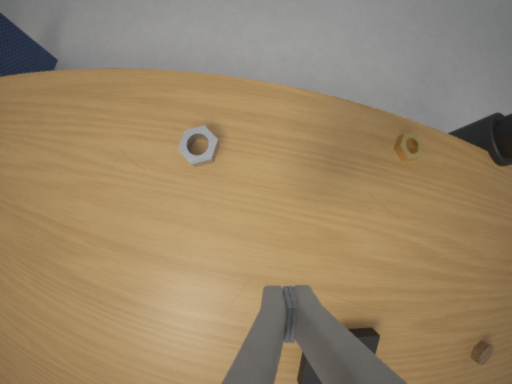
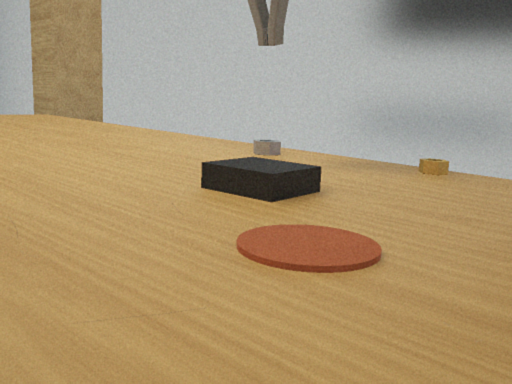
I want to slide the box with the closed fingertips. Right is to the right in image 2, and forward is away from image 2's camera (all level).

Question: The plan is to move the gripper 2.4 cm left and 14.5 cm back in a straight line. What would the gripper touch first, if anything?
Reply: Nothing
